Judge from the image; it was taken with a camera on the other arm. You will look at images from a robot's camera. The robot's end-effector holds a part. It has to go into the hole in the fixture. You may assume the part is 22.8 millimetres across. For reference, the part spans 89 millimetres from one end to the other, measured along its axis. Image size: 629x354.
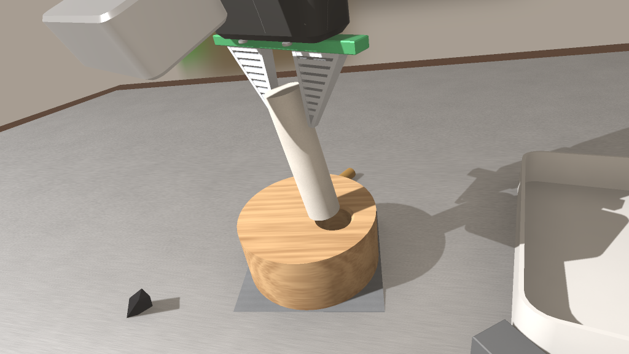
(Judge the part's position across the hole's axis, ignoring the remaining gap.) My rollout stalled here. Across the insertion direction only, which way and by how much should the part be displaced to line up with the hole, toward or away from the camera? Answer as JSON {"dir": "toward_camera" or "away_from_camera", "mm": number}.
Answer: {"dir": "toward_camera", "mm": 5.6}
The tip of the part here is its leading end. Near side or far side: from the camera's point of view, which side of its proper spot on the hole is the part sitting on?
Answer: Far side
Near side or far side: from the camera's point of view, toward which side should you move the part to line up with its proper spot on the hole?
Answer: Near side
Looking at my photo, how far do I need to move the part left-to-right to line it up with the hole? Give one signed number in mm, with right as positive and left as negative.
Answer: +6.3 mm
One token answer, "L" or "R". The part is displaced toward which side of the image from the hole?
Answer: L
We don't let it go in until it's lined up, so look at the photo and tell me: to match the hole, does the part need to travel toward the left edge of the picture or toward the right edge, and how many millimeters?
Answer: Toward the right edge, 6.3 mm
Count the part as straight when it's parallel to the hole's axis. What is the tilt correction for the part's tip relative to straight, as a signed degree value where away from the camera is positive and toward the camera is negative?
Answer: +2.8°
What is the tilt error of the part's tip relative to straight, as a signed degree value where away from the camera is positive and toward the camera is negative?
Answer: -2.8°
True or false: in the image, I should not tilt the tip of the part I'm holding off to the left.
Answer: False
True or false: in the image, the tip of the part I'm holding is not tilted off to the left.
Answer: True
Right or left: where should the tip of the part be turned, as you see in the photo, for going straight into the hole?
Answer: left
